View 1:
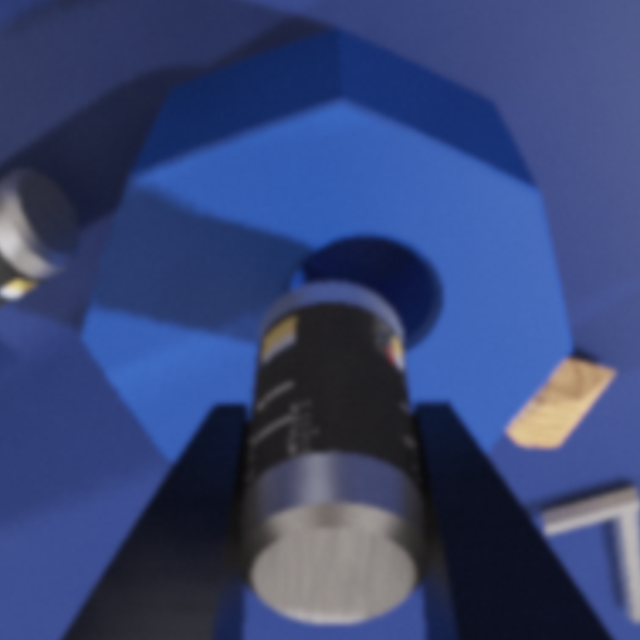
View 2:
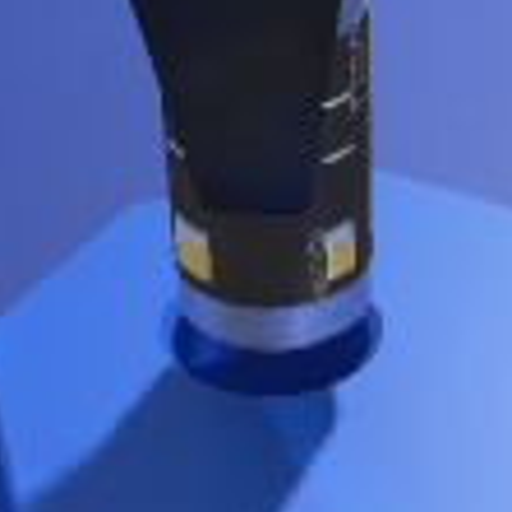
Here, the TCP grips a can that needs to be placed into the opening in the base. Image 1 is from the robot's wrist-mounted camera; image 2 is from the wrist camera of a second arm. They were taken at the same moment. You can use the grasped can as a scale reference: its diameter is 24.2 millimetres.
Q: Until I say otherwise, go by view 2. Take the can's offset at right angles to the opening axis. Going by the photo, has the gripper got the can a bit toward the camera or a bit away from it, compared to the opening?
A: A bit toward the camera, 6 mm.

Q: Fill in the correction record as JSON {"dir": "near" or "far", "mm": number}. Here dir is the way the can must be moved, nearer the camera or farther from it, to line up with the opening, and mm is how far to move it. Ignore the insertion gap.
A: {"dir": "far", "mm": 6}

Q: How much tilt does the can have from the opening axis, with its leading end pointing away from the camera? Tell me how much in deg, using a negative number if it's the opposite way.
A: 0

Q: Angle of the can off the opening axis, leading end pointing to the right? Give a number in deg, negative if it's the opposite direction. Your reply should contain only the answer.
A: 2
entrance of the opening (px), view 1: (363, 302)
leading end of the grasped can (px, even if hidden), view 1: (330, 335)
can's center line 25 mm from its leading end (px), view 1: (331, 436)
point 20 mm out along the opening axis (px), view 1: (368, 375)
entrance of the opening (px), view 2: (270, 327)
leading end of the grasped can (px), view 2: (275, 302)
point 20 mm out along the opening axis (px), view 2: (269, 194)
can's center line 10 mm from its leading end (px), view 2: (272, 234)
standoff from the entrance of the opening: 8 mm
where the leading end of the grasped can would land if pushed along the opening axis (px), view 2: (276, 355)
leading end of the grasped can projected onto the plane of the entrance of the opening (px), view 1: (329, 307)
